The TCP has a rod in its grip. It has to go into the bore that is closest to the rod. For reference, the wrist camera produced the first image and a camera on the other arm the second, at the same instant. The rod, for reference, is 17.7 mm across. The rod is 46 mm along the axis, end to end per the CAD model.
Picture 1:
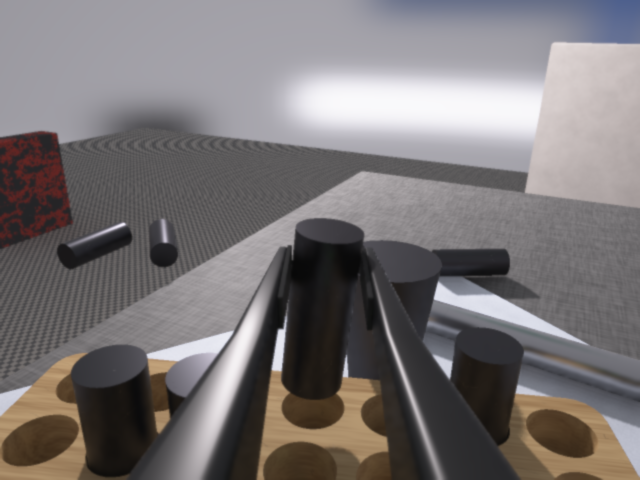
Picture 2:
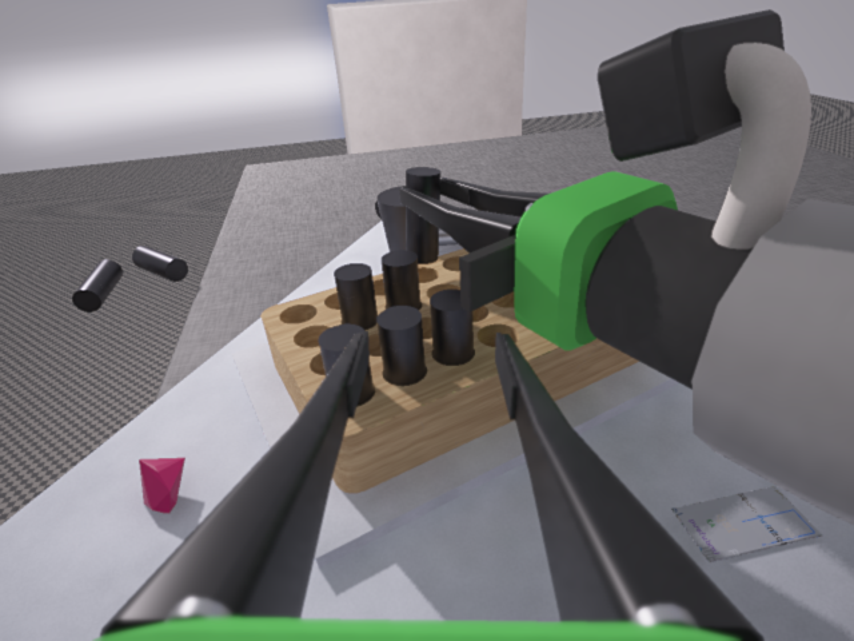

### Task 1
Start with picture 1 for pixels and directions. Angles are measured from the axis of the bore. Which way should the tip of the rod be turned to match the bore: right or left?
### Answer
Right

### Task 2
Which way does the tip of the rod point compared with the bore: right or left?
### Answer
Left

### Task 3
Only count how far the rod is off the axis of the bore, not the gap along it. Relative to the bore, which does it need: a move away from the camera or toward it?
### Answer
away

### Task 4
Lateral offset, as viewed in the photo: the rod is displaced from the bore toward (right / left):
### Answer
Left
